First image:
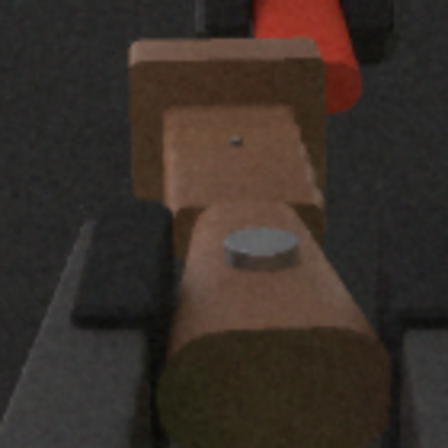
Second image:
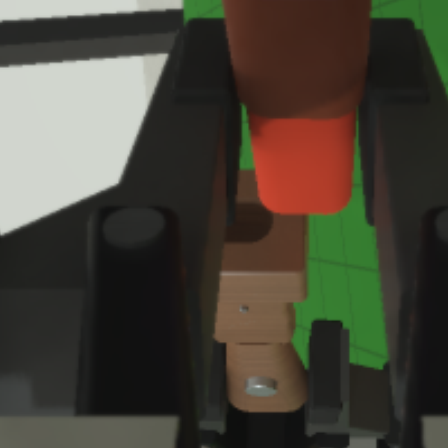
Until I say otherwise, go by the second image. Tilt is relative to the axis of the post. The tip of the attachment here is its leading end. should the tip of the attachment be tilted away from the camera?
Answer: no
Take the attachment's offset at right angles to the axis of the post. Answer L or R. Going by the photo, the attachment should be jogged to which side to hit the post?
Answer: R
